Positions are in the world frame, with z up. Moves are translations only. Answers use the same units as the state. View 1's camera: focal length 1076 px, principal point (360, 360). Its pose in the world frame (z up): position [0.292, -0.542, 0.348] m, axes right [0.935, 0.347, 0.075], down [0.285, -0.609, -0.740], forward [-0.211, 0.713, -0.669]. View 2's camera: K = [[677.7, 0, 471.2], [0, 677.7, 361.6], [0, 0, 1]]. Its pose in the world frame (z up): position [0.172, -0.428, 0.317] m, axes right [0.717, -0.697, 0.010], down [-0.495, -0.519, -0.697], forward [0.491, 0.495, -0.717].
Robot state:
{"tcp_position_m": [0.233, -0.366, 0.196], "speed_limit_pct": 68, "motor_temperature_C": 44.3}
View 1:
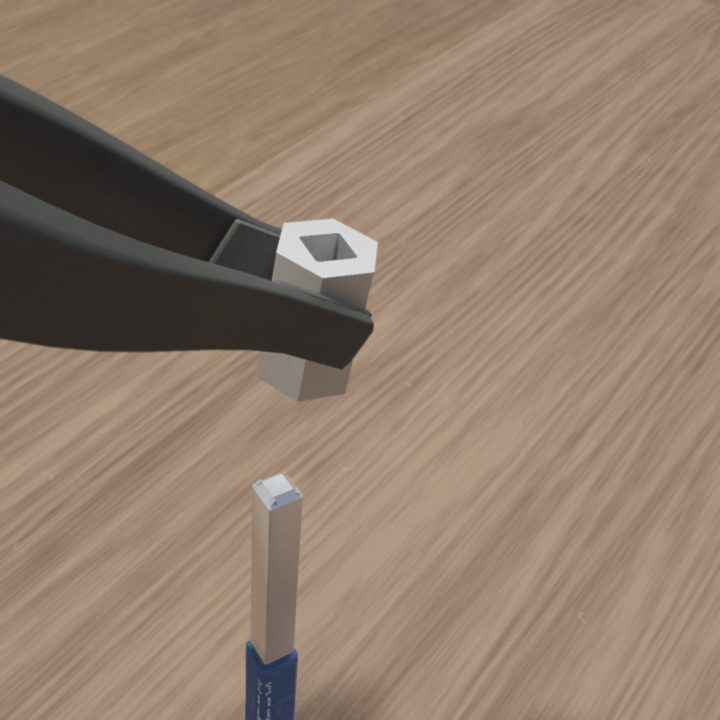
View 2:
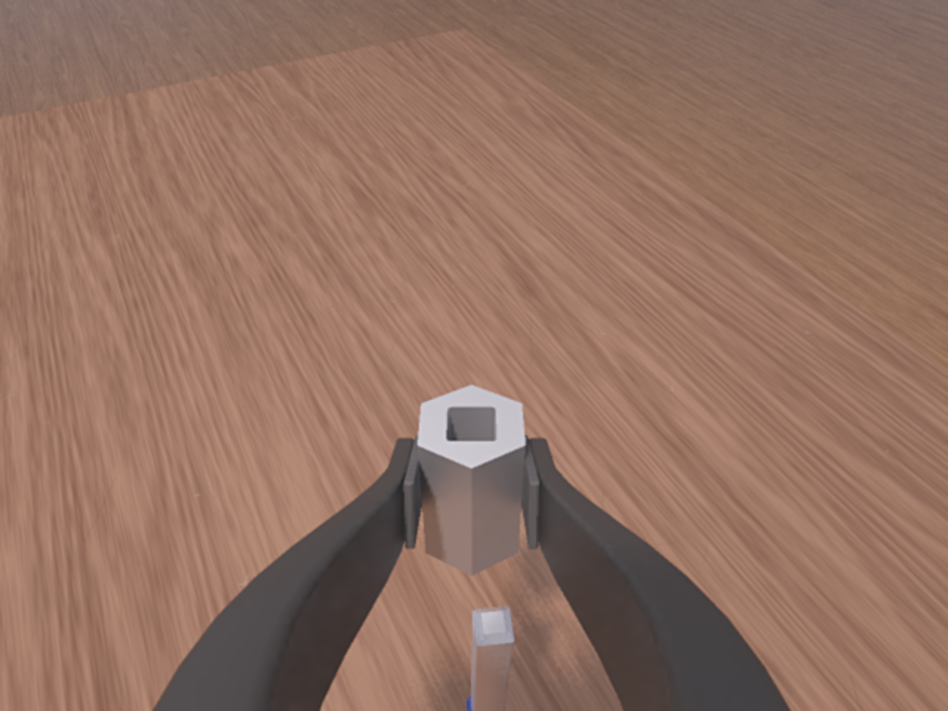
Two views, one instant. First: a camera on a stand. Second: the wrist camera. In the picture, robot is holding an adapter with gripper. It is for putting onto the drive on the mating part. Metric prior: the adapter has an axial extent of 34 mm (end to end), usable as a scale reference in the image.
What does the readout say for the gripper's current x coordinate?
0.233
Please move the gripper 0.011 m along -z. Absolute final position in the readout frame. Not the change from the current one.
[0.233, -0.366, 0.185]
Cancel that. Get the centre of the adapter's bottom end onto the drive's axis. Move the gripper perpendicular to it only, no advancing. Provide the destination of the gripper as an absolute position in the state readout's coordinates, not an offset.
[0.232, -0.376, 0.196]
